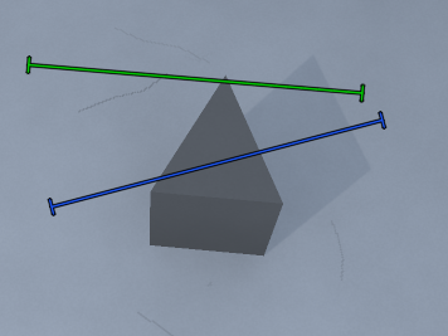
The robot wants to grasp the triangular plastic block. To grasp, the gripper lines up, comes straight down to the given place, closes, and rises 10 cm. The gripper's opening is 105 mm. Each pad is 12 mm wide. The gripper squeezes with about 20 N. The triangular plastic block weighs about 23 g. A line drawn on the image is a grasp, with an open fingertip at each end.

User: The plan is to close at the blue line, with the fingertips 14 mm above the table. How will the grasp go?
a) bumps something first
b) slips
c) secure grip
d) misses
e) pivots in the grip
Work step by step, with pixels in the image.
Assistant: Open fingertips: [51, 206] and [382, 120]
Way in: clear.
The fingers overlap it by 23 mm from their tips.
Width at the pads: 20 mm
Once gripped, the pads press on it about 25° from head-on.
Weight: about 23 g
Center of mass: [214, 185], 9 mm horizontally from the middle of where it's gripped
The pads can hold that.
Answer: c
